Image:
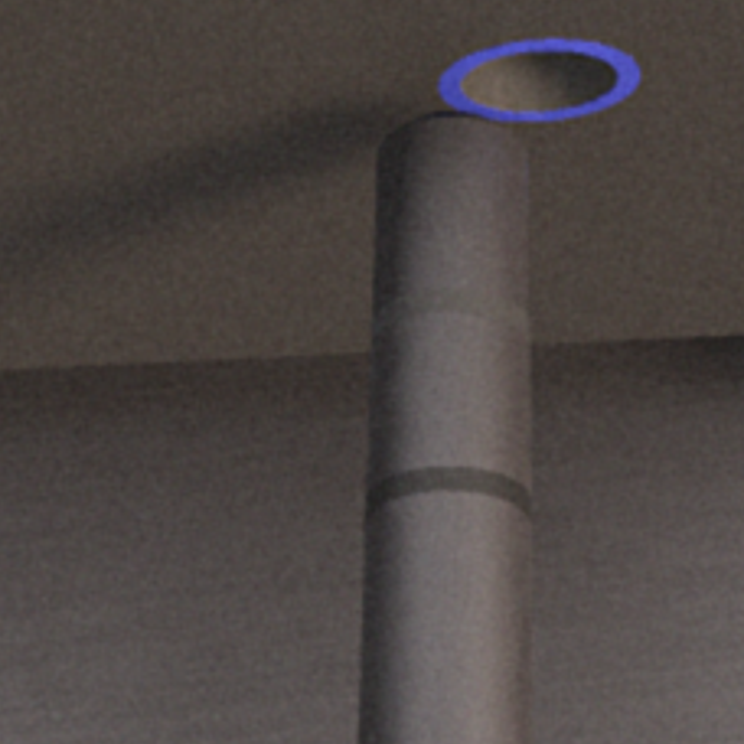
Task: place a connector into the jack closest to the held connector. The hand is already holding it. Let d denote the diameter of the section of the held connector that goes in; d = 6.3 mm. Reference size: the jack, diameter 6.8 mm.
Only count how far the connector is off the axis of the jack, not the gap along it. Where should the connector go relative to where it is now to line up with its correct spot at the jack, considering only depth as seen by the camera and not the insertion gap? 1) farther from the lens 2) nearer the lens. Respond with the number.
2

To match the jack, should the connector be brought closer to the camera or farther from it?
Closer

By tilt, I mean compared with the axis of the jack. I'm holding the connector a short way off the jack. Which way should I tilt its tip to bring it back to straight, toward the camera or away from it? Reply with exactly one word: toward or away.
toward

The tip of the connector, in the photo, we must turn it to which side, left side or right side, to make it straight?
left

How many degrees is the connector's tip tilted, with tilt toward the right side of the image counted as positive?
3°

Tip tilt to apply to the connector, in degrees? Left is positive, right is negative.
+3°

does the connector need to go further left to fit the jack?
no

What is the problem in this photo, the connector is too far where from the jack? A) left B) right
A
